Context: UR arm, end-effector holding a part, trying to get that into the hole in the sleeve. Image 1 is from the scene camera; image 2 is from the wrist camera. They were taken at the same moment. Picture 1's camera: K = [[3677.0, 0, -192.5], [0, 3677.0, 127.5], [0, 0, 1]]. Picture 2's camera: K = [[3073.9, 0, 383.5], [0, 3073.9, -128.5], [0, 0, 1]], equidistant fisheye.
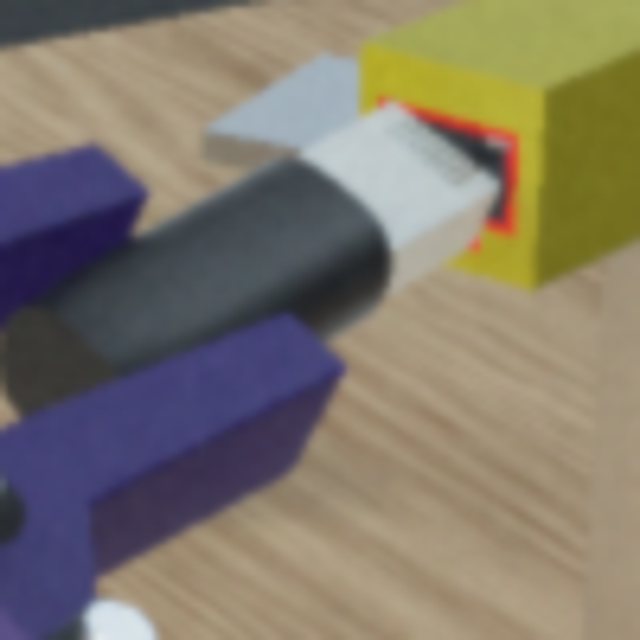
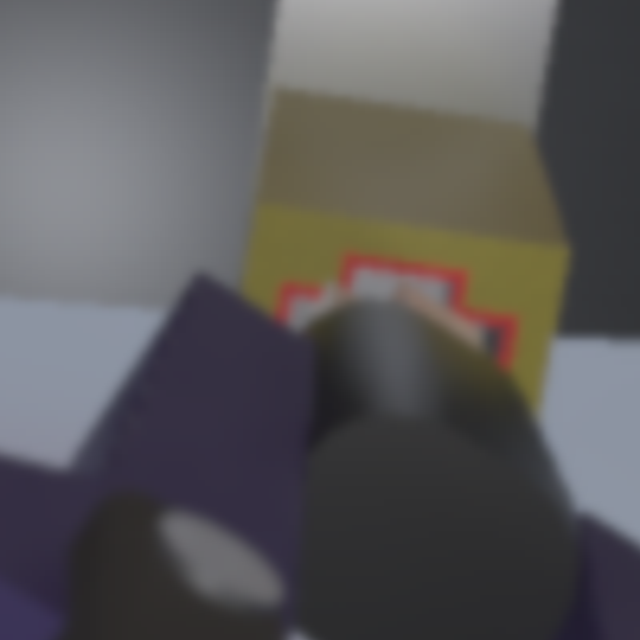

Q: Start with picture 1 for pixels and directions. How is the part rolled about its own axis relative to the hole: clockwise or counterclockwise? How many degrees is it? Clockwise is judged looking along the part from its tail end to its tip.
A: 25° clockwise
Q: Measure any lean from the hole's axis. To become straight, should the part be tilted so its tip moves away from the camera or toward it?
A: It should be tilted so its tip moves away from the camera.
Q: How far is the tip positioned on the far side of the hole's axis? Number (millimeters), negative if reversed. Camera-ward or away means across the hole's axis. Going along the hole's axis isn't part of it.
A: -0.2
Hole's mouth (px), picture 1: (445, 165)
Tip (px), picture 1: (434, 171)
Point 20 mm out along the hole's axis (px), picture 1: (297, 231)
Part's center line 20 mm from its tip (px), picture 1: (283, 259)
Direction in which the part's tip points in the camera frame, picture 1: [0.70, -0.34, 0.63]
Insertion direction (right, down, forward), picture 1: [0.70, -0.25, 0.67]
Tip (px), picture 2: (385, 381)
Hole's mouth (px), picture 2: (389, 372)
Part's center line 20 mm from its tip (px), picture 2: (397, 446)
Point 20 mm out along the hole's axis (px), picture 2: (393, 471)
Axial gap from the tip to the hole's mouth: 1.9 mm
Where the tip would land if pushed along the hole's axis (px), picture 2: (384, 373)
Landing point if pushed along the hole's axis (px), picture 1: (448, 165)
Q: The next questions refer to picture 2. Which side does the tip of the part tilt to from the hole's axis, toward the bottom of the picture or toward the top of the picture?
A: Down
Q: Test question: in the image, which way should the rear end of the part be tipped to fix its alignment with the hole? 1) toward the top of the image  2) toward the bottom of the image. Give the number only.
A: 2
